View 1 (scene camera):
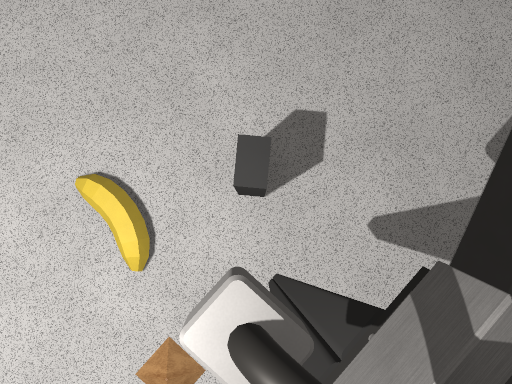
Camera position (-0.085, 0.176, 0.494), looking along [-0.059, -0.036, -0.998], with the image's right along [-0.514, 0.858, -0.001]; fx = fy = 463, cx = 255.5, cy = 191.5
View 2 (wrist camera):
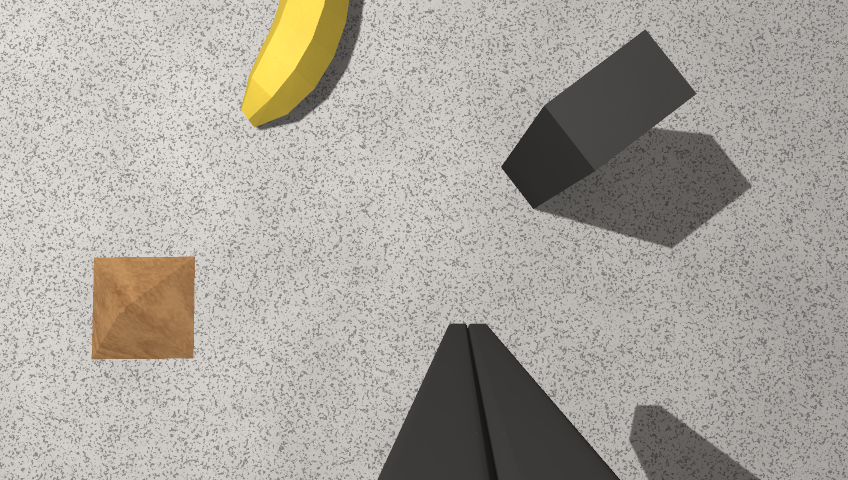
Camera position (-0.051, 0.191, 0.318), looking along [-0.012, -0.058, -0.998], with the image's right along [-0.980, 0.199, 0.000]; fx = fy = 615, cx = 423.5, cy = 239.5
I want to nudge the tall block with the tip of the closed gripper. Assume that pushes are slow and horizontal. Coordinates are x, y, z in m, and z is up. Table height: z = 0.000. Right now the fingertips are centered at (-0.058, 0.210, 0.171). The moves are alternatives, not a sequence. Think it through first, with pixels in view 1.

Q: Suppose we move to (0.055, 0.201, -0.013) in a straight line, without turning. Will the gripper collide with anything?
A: Path of the gripper's tip: (279, 283) to (208, 348)
Height above the table: 0.171 m to -0.013 m
After 0.200 m, a finger hits the table at (215, 350).
Answer: Yes.

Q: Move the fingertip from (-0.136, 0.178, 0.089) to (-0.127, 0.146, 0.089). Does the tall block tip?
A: Center of mass: (252, 169)
Path: (288, 175) to (252, 165)
The push is 0.089 m up, and the edge of the base is 0.014 m past the center of mass.
Tipping takes table friction over about 0.2, and most tables have more.
Answer: Yes.

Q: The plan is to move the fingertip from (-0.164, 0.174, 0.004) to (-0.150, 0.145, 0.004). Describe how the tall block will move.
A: Center of mass: (252, 169)
Path: (293, 159) to (262, 156)
Looking along the push, its line passes 0.021 m right of the center of mass.
Pushing on the right turns it counterclockwise.
Answer: It slides, and turns counterclockwise by about 20° (seen from above).

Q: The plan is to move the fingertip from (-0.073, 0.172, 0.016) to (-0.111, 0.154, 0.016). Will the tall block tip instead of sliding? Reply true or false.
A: Center of mass: (252, 169)
Path: (247, 232) to (251, 191)
The push is 0.016 m up, and the edge of the base is 0.022 m past the center of mass.
Tipping takes table friction over about 1.4, and most tables have less.
Answer: false

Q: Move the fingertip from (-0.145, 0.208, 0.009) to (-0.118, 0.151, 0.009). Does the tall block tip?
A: Center of mass: (252, 169)
Path: (311, 191) to (252, 184)
The push is 0.009 m up, and the edge of the base is 0.016 m past the center of mass.
Tipping takes table friction over about 1.8, and most tables have less.
Answer: No.

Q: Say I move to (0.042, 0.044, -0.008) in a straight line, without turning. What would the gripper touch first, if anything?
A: Path of the gripper's tip: (279, 283) to (91, 262)
Height above the table: 0.171 m to -0.008 m
After 0.249 m, a finger hits the table at (101, 268).
Answer: The table

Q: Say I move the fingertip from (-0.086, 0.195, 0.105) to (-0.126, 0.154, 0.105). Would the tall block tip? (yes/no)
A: Center of mass: (252, 169)
Path: (276, 235) to (258, 169)
The push is 0.105 m up, and the edge of the base is 0.025 m past the center of mass.
Tipping takes table friction over about 0.2, and most tables have more.
Answer: yes

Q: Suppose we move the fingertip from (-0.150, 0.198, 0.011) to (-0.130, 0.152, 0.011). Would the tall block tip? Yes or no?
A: Center of mass: (252, 169)
Path: (306, 181) to (259, 175)
The push is 0.011 m up, and the edge of the base is 0.014 m past the center of mass.
Tipping takes table friction over about 1.3, and most tables have less.
Answer: No
